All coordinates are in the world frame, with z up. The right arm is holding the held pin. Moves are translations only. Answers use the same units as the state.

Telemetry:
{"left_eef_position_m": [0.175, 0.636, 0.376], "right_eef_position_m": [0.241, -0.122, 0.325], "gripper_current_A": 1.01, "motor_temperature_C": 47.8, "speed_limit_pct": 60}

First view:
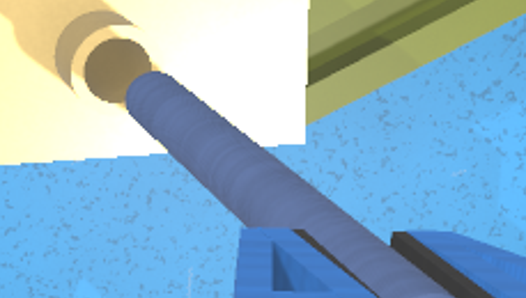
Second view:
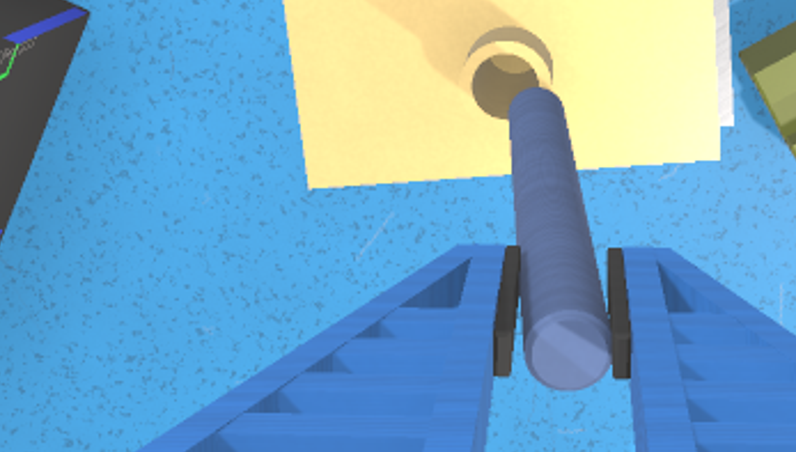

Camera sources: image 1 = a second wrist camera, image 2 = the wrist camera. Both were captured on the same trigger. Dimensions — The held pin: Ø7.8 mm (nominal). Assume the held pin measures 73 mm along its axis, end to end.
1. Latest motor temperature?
47.8 C
